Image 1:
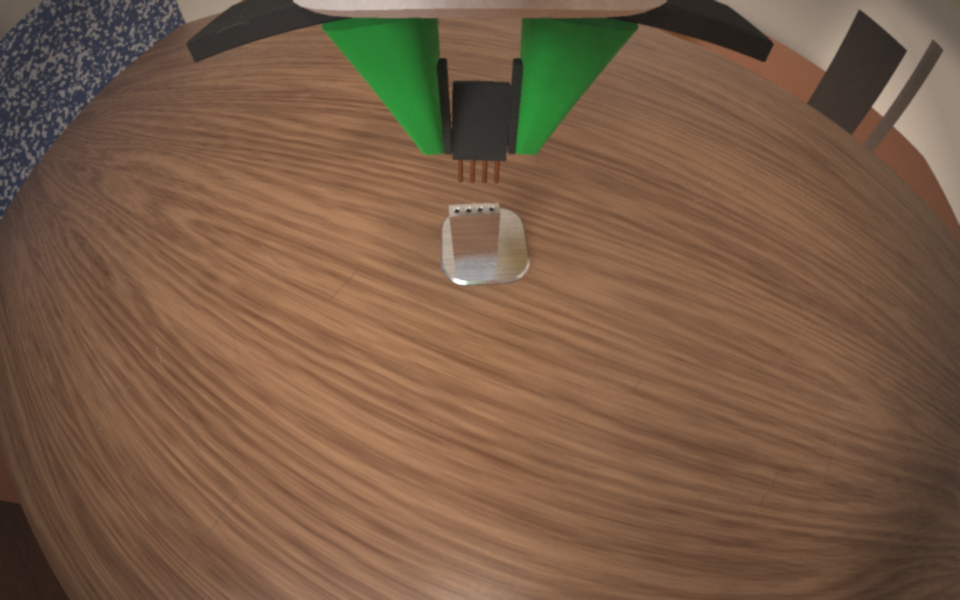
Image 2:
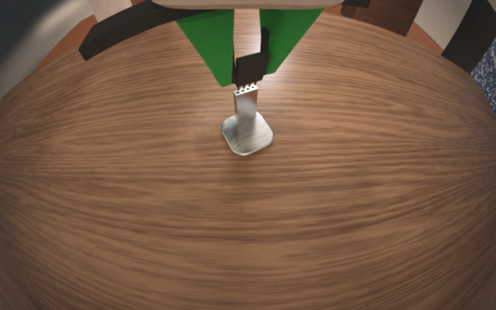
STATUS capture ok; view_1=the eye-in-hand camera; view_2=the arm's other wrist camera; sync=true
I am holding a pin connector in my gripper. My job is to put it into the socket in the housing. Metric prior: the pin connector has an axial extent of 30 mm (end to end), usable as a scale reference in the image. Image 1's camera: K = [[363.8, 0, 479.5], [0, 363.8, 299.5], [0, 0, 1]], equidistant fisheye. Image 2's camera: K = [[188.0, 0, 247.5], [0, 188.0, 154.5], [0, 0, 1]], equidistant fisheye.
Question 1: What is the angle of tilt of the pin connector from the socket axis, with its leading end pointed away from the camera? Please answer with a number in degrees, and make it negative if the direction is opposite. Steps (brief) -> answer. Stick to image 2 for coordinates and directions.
If it were straight, the pin connector would be seen about 47° from end-on
It's seen about 28° from end-on
Its back end leans 47 - 28 = 19° toward the camera, so its leading end points away from the camera
Answer: 19
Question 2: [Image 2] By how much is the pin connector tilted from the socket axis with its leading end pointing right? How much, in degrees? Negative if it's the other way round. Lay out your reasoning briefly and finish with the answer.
Leading end at (246, 87)
30 mm back along its center line: (253, 57)
If it were straight, that would be at (246, 43)
The difference has a component of 6.7 px right
At about 2.17 px/mm, that's 6.7 / 2.17 = 3.1 mm
Its back end leans asin(3.1 / 30) = 6° that way, so its leading end points left
Answer: -6
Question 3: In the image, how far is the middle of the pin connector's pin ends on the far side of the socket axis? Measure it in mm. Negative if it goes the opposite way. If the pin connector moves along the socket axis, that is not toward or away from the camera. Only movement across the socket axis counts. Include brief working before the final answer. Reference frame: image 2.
Image 2: leading end at (246, 87), socket at (245, 89)
Image 1: leading end at (478, 182), socket at (474, 209)
Let g be the gap along the axis, d the offset away from image 2's camera, and s the offset to the right in image 2
s ≈ 0.7 mm
In image 2 it looks 1.6 mm out along the axis: 0.72 g + 0.69 d = 1.6
In image 1 it looks 8.2 mm out along the axis: 0.65 g - 0.7 d + 0.31 s = 8.2
Solving: g = 7.0 mm, d = -4.9 mm
Answer: -4.9
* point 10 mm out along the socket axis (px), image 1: (473, 186)
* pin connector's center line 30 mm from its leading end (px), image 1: (481, 82)
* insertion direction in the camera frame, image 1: [0.00, 0.44, 0.90]
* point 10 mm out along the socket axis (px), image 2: (245, 77)
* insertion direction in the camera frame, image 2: [0.00, 0.44, 0.90]
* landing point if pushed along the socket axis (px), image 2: (246, 95)
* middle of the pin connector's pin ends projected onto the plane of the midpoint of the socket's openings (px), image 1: (478, 197)
